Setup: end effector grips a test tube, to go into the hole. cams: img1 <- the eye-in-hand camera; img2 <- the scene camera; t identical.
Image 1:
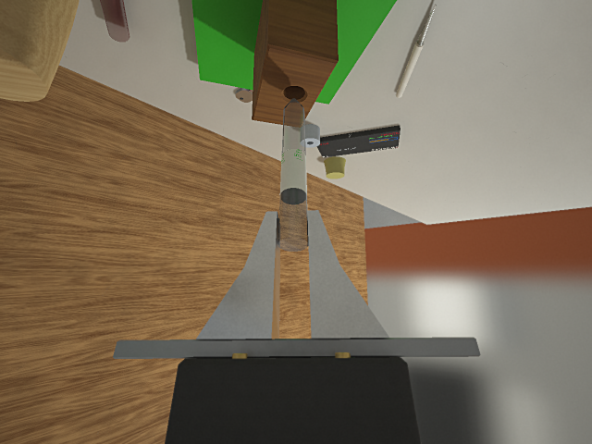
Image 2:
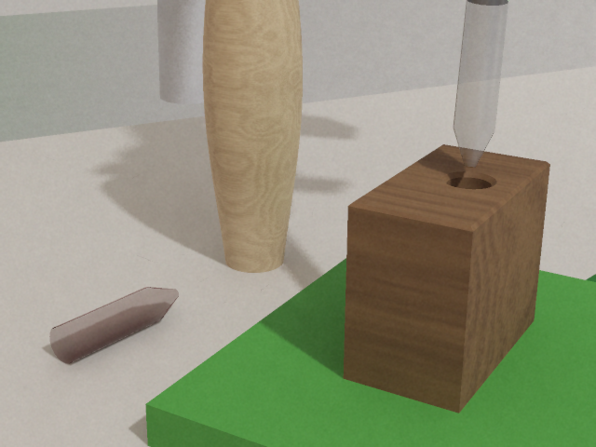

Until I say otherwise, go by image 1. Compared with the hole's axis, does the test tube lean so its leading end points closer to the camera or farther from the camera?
Farther
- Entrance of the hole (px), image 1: (294, 94)
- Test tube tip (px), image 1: (294, 100)
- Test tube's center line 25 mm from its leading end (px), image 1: (293, 123)
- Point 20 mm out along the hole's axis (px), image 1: (294, 121)
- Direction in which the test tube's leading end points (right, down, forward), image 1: [0.00, -0.84, 0.54]
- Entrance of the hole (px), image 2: (469, 180)
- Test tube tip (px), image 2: (469, 167)
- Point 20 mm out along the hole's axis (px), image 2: (473, 122)
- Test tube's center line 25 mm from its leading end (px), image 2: (477, 92)
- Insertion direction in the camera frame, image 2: [-0.01, 0.93, 0.36]
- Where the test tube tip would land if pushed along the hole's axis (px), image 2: (469, 179)
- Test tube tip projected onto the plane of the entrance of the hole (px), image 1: (294, 94)

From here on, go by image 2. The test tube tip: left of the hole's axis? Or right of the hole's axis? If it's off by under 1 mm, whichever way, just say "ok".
ok
